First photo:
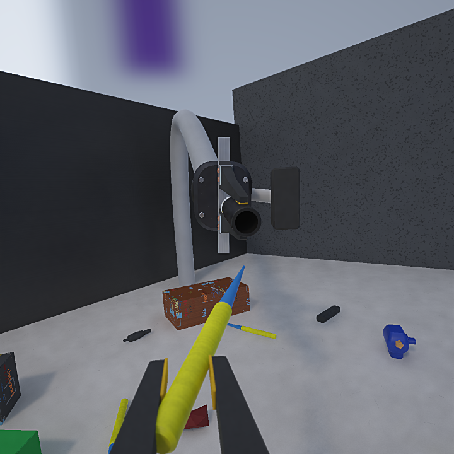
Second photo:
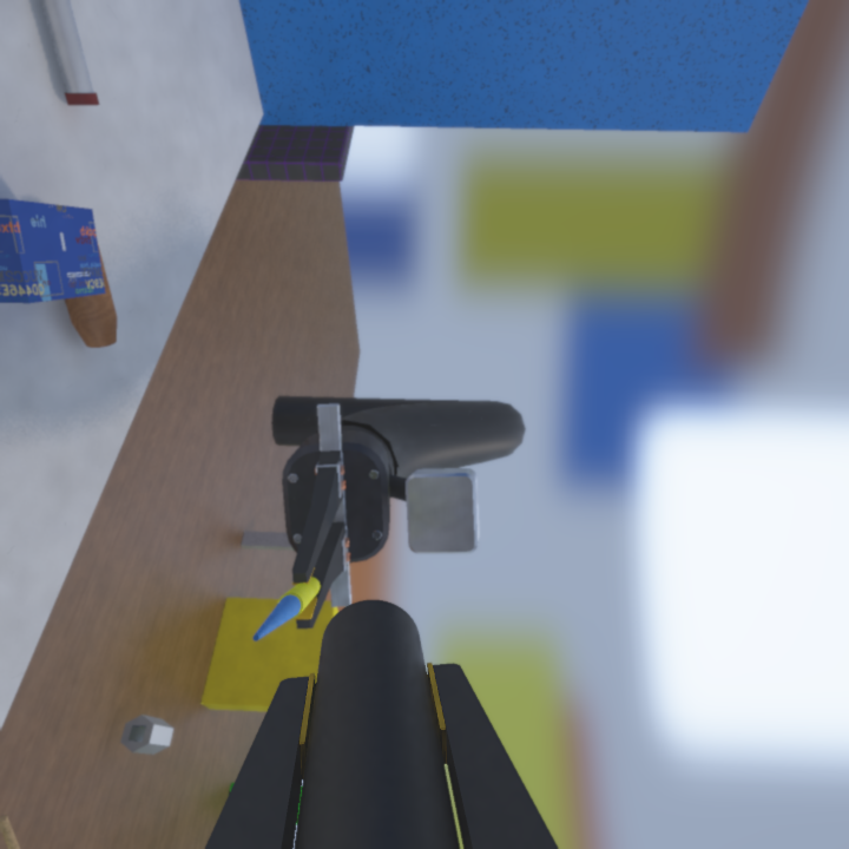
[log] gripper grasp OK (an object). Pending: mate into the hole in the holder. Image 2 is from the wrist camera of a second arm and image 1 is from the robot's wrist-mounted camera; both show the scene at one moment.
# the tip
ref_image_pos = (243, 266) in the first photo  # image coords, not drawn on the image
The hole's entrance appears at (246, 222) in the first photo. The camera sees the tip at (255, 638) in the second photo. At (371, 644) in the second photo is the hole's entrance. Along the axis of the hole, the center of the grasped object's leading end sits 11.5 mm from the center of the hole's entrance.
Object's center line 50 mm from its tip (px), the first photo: (223, 309)
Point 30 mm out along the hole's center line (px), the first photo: (258, 234)
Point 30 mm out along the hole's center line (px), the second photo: (369, 575)
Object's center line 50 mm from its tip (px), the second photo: (289, 606)
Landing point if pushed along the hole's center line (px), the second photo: (243, 671)
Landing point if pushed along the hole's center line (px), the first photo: (240, 260)
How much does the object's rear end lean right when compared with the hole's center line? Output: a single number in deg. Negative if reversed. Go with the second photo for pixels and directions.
4
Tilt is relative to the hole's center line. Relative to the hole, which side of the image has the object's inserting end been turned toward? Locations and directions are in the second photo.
Left
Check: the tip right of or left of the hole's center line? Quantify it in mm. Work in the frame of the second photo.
Left, 21.8 mm
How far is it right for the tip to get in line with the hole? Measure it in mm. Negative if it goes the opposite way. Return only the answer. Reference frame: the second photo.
21.8
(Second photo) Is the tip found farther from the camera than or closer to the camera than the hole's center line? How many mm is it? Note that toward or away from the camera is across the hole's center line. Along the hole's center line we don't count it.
Farther, 8.3 mm
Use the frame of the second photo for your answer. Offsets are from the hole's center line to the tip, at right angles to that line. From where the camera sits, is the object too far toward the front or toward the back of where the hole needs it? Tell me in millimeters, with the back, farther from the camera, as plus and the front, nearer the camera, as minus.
+8.3 mm
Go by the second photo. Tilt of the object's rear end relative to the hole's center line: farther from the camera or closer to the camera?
Farther
